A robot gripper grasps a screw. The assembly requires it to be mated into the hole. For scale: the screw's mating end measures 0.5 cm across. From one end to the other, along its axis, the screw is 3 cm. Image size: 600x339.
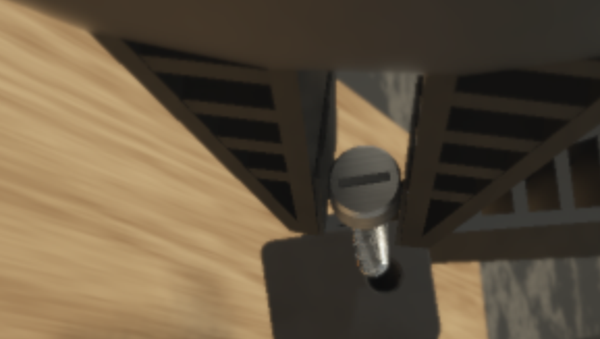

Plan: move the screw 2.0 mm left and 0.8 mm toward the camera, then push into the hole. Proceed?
Not yet. That move goes the wrong way. Tilt the screw's rear end 3 deg right, pivoting on its tip. Shift the screw 2.0 mm right and 0.8 mm toward the camera. Then slide it straight in.
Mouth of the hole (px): [383, 275]
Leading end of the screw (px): [372, 261]
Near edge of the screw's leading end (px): [371, 276]
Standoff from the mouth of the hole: 4.1 mm
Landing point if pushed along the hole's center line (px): [372, 269]
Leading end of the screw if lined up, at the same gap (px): [384, 267]
